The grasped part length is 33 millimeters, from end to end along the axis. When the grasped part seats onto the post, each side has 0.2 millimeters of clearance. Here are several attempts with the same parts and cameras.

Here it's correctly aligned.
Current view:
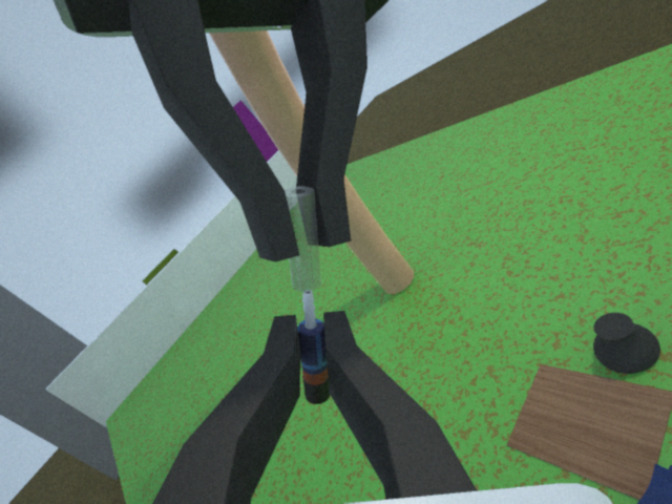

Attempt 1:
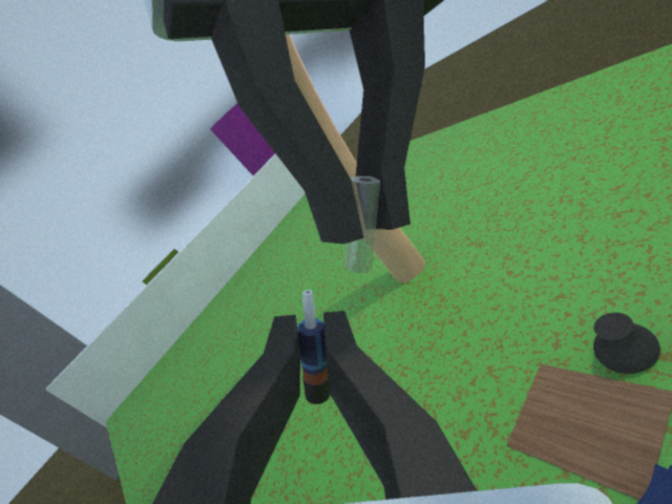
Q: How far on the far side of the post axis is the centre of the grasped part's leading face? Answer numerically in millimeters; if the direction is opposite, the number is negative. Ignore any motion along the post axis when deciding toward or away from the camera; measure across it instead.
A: +12.5
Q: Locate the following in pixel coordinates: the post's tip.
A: (307, 292)
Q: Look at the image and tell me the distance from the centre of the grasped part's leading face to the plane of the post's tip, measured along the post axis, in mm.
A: 1.4

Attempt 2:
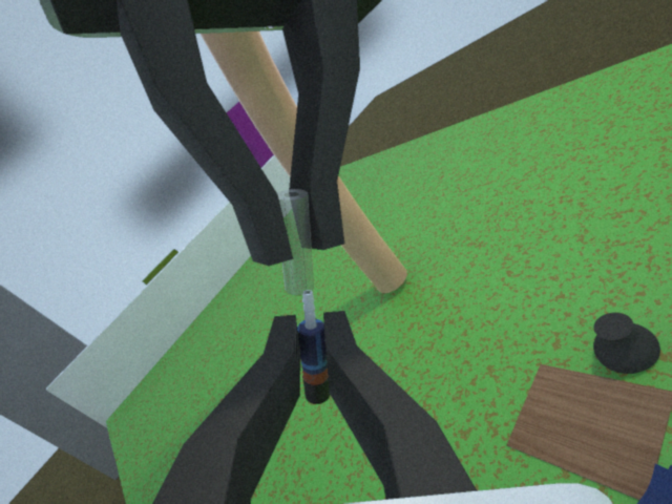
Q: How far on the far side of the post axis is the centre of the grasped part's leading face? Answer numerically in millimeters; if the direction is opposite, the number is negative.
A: -1.1
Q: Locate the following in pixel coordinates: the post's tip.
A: (307, 292)
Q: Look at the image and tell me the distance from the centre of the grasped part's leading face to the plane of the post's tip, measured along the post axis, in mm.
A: 2.8

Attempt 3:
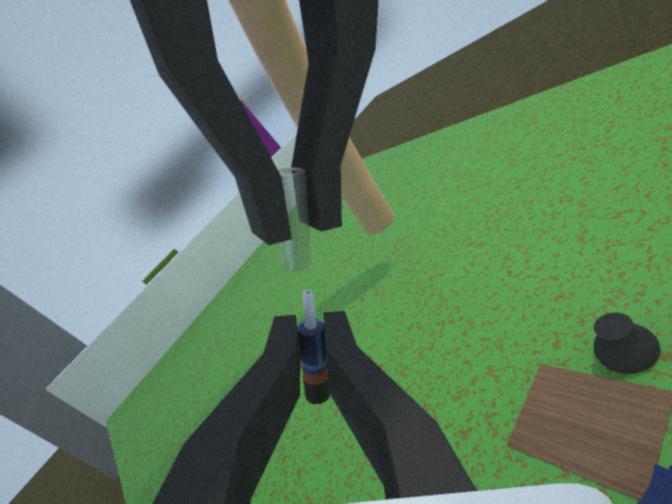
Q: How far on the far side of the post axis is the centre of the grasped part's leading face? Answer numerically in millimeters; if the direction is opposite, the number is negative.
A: +6.9
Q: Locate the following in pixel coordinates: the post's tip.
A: (307, 292)
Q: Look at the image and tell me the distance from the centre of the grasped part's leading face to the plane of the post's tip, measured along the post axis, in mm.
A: 7.4

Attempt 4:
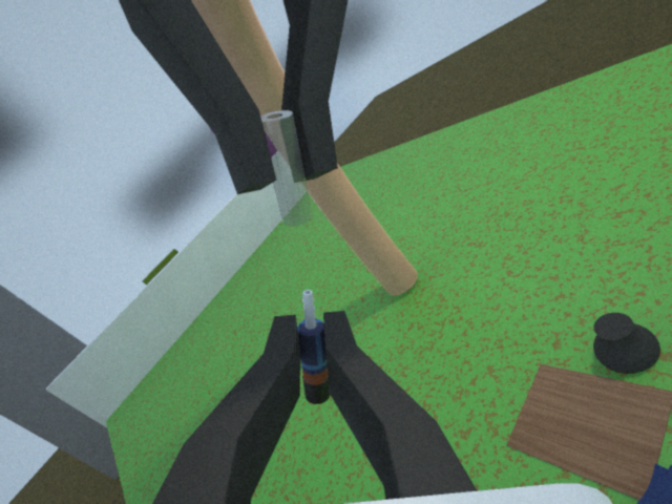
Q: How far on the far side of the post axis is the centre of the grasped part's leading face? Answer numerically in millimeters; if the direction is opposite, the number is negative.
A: +4.2
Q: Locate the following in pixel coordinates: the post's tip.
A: (307, 292)
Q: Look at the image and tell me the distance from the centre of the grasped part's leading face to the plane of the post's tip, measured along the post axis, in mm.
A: 25.4
